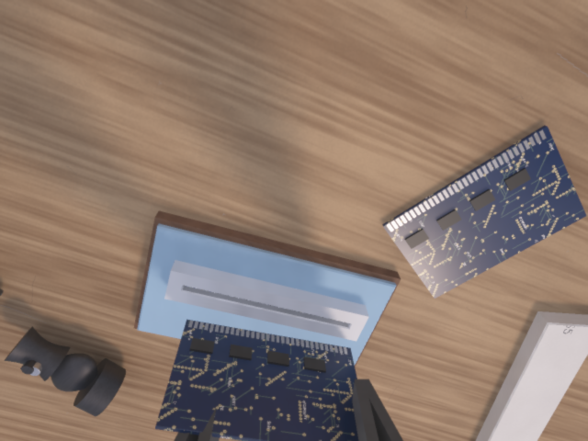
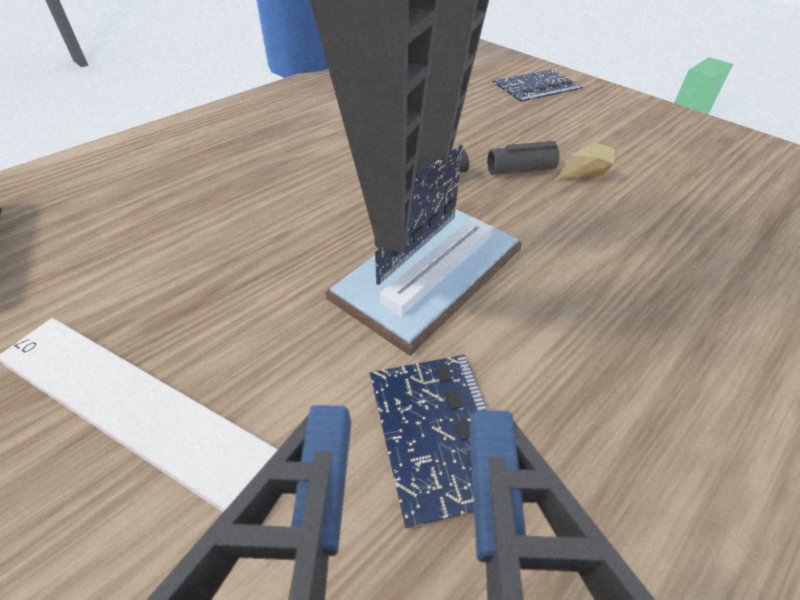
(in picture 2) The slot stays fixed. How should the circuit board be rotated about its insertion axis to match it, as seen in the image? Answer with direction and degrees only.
clockwise 3 degrees
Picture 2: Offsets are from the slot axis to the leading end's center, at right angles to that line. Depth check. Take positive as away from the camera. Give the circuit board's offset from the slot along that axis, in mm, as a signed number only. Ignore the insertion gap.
+3.3
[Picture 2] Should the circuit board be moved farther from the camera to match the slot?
No
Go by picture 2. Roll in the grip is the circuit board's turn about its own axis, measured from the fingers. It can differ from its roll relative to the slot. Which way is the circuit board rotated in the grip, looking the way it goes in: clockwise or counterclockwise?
clockwise
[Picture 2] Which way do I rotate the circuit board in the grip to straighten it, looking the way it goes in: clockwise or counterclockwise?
counterclockwise
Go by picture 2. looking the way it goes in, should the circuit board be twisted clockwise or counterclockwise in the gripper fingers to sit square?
counterclockwise
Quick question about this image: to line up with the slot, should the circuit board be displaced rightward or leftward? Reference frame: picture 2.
It should be displaced rightward.
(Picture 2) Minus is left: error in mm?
-11.8 mm
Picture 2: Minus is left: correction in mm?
11.8 mm
